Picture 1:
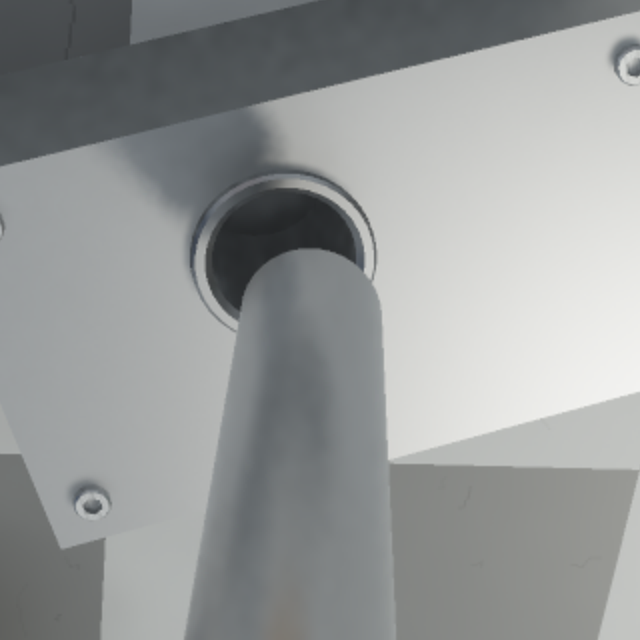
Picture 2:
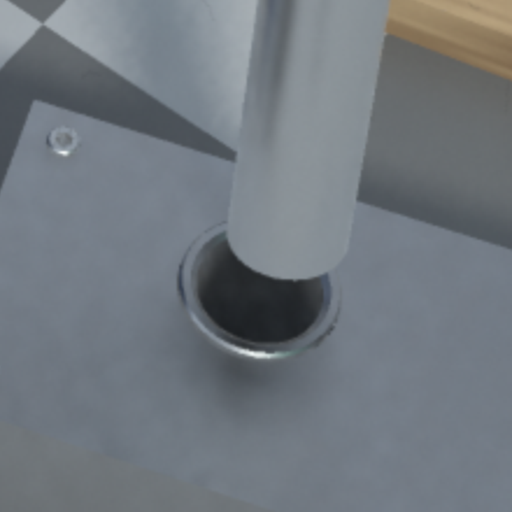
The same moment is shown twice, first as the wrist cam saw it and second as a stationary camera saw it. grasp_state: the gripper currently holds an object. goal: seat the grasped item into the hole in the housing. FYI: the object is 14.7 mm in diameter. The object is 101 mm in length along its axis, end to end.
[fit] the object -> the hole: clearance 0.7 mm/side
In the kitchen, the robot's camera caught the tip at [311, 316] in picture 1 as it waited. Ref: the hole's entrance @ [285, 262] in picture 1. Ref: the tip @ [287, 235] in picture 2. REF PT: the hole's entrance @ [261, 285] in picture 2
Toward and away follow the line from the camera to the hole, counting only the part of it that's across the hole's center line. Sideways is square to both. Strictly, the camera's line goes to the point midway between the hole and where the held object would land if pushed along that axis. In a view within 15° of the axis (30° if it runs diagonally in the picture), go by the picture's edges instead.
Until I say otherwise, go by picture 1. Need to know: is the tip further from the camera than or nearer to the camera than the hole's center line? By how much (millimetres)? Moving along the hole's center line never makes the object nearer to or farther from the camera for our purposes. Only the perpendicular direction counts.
Further, 0.4 mm
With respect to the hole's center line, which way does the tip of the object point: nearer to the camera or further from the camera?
Further
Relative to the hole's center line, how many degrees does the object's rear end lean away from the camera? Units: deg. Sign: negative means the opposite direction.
-10
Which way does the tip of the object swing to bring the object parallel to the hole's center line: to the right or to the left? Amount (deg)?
Left, 7°
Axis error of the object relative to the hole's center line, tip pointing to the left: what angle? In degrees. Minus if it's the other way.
-7
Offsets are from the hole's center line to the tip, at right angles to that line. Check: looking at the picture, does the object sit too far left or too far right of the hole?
Too far right
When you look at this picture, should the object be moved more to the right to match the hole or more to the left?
left
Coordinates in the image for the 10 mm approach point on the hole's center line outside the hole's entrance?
[298, 303]
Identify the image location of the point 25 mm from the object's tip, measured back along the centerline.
[306, 407]
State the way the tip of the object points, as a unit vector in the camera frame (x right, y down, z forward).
[-0.12, -0.47, 0.87]
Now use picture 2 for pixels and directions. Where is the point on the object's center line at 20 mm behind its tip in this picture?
[305, 118]
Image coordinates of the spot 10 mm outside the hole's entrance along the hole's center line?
[276, 243]
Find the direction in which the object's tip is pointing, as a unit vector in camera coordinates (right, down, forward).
[0.04, 0.69, 0.72]
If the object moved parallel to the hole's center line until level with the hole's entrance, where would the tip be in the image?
[267, 289]
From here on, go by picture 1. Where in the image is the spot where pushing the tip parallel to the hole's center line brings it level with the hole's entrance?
[294, 263]
